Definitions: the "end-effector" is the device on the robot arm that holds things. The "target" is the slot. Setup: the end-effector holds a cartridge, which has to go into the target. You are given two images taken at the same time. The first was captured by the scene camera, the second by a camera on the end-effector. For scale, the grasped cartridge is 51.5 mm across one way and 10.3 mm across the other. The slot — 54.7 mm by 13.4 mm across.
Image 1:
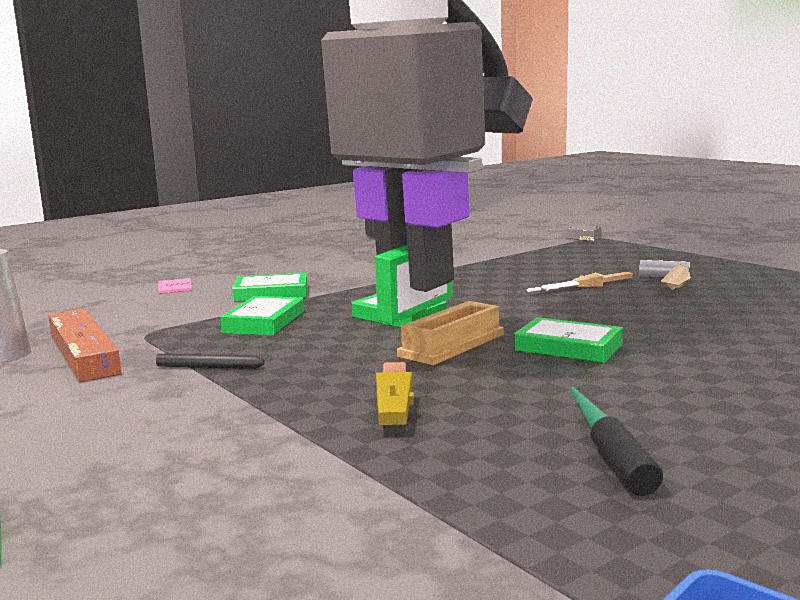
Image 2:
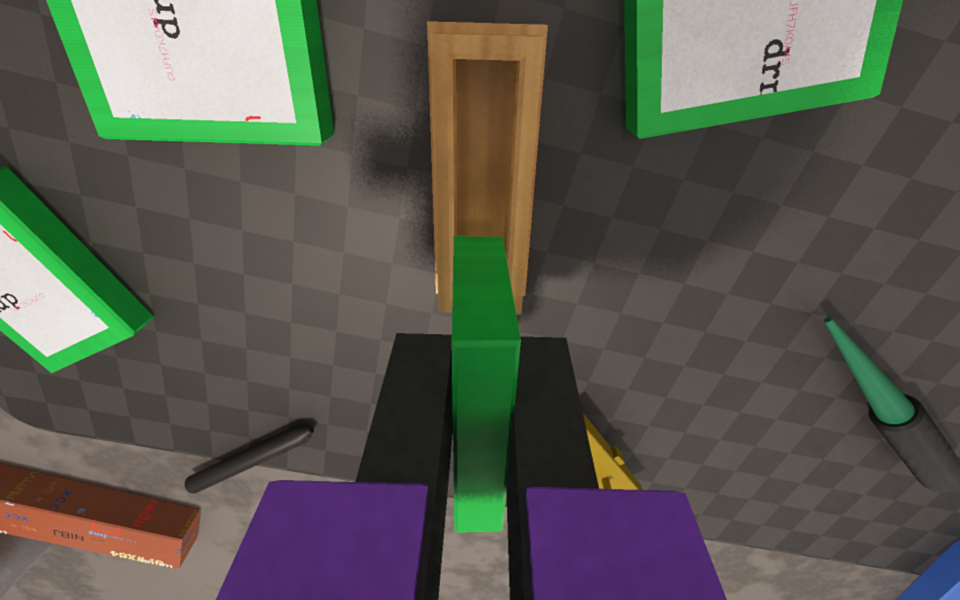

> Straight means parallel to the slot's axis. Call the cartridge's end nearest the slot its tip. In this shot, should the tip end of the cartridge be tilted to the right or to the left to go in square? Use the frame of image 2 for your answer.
It should be tilted to the right.

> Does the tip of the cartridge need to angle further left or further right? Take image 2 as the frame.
Further right

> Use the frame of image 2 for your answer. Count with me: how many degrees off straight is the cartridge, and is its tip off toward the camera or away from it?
3 degrees, toward the camera.

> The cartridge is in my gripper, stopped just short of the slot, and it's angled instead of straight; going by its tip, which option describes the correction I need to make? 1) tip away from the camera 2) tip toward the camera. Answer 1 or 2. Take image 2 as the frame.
1

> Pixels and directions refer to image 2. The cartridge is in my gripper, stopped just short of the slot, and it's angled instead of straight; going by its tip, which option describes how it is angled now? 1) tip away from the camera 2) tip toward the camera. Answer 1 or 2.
2

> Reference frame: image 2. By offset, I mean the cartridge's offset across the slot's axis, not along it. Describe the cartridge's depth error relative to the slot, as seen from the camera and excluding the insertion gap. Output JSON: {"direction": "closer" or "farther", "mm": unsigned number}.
{"direction": "farther", "mm": 30}

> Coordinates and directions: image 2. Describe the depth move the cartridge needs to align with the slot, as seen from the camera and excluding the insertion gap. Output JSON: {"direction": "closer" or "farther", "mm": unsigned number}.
{"direction": "closer", "mm": 30}

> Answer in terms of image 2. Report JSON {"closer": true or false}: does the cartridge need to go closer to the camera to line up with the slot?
{"closer": true}
